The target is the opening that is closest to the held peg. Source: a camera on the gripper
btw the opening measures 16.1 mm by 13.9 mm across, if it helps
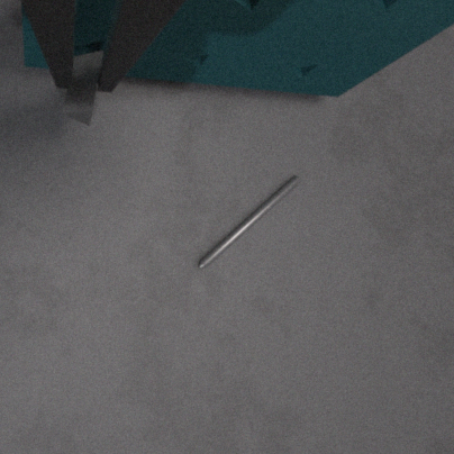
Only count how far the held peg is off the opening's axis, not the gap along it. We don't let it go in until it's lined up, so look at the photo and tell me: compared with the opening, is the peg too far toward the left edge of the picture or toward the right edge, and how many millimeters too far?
Toward the right edge, 0.8 mm

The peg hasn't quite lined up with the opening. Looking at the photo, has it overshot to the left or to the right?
It has overshot to the right.

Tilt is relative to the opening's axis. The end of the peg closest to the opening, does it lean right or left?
It leans right.

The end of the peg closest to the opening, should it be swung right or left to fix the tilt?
It should be swung left.

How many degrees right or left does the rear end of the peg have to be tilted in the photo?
6° right.

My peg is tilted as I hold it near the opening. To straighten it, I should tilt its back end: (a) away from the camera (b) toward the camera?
a

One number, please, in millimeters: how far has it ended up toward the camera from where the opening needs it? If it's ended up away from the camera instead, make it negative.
+3.7 mm

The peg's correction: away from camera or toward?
Away from the camera.

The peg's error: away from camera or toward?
Toward the camera.
